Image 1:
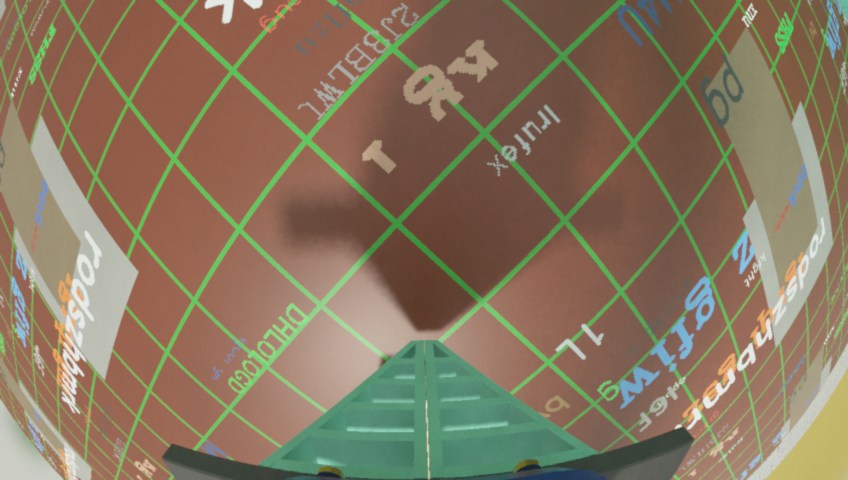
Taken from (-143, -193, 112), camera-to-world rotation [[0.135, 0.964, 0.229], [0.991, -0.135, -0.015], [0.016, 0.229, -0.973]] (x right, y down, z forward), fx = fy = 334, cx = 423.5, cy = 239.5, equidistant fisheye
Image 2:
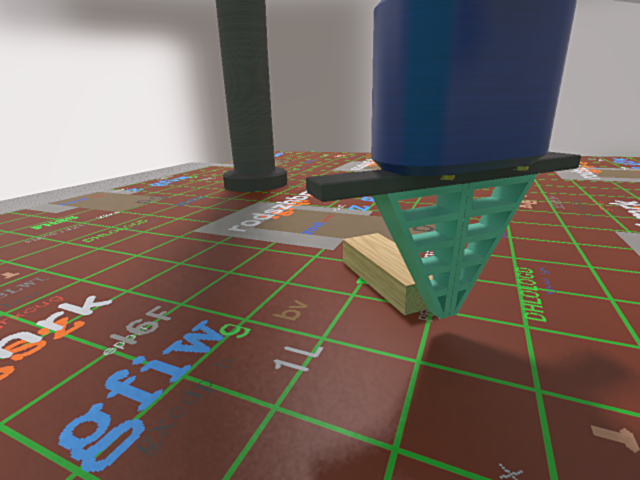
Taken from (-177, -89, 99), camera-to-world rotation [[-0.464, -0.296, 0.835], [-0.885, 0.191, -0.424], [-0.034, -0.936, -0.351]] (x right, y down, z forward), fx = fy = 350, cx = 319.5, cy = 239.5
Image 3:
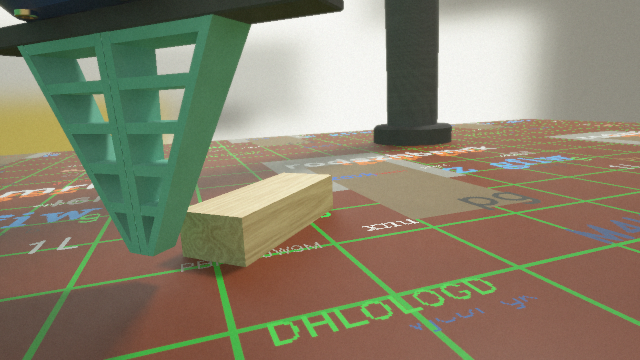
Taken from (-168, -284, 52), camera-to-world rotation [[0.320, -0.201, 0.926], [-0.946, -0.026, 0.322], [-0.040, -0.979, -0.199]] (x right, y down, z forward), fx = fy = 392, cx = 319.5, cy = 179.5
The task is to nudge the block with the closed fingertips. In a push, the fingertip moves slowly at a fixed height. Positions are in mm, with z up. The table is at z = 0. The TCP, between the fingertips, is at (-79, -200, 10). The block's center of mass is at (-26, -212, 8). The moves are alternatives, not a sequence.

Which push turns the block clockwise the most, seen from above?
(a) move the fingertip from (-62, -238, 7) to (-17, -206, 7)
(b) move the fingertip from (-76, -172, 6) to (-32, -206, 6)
(a)

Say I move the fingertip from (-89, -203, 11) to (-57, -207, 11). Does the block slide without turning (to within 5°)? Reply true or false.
true

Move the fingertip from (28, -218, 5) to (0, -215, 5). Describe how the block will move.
It slides along with almost no turn.

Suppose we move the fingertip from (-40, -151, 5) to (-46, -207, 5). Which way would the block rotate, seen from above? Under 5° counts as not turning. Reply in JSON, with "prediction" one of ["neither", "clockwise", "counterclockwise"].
{"prediction": "counterclockwise"}

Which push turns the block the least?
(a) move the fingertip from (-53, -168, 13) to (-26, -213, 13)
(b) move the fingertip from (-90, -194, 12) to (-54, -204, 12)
(b)

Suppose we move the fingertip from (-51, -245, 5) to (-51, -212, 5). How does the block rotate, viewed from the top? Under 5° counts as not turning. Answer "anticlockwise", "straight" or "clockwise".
clockwise

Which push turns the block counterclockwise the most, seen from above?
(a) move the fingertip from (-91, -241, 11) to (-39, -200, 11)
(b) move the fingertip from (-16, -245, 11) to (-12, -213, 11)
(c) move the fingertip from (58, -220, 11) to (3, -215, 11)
(b)

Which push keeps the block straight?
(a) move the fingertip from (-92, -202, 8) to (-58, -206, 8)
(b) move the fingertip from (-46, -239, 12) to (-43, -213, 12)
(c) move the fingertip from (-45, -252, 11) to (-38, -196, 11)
(a)

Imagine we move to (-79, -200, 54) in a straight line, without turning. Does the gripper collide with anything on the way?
No
